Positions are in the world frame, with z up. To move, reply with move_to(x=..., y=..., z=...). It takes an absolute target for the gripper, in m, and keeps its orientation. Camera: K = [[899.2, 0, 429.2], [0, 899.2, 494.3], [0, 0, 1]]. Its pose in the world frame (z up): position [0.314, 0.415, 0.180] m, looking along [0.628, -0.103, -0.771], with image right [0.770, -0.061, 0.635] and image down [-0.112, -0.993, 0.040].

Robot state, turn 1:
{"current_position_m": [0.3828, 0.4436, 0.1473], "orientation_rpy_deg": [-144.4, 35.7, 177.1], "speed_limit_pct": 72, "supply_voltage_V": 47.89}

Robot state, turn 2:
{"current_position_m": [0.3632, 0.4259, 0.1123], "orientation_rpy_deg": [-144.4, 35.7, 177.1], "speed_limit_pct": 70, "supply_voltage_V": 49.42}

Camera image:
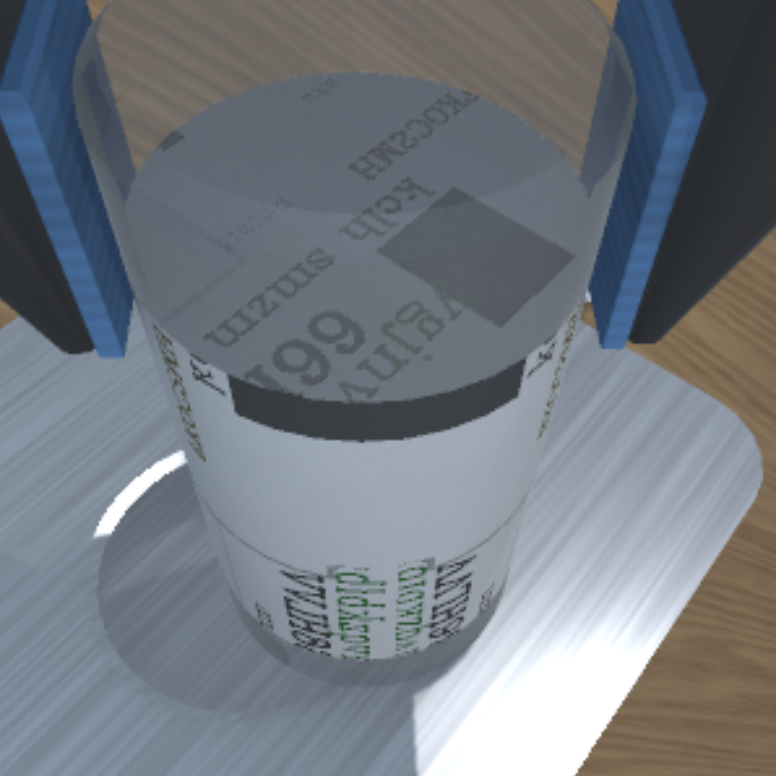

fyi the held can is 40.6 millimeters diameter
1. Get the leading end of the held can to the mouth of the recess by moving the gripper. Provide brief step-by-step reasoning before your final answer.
Now at [0.3632, 0.4259, 0.1123]
Move by [-0.0127, -0.0002, -0.0122]
x: 0.3632 - 0.0127 = 0.3505
y: 0.4259 - 0.0002 = 0.4257
z: 0.1123 - 0.0122 = 0.1001
So: move_to(x=0.3505, y=0.4257, z=0.1001)
